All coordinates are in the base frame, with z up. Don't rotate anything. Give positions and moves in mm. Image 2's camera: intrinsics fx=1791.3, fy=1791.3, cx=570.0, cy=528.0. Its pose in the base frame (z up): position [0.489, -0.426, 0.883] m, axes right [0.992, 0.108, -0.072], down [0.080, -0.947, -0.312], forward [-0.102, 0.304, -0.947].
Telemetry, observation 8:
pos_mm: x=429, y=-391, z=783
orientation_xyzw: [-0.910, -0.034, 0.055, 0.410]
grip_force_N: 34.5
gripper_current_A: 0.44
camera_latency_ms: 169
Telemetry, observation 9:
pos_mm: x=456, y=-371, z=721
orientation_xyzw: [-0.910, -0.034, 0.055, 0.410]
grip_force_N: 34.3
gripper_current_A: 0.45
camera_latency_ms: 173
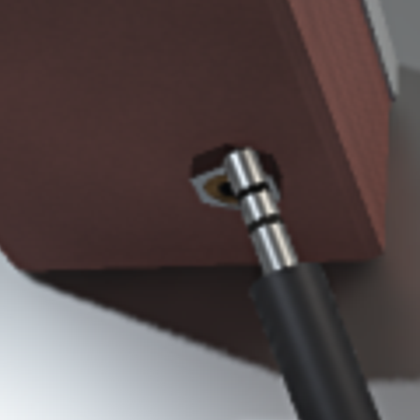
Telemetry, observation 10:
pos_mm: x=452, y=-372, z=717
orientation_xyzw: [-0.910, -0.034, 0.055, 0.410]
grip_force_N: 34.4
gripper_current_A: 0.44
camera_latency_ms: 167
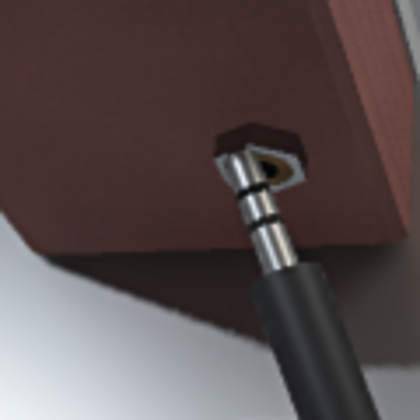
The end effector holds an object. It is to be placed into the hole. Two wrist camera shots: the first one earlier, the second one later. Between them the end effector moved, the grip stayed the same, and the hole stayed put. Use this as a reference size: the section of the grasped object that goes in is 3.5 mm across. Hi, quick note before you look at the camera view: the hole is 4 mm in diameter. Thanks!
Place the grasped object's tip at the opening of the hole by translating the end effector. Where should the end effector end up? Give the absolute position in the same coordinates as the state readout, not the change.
x=452, y=-369, z=709
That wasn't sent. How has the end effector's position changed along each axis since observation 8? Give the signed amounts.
x=23, y=19, z=-66
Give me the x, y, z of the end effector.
x=452, y=-372, z=717
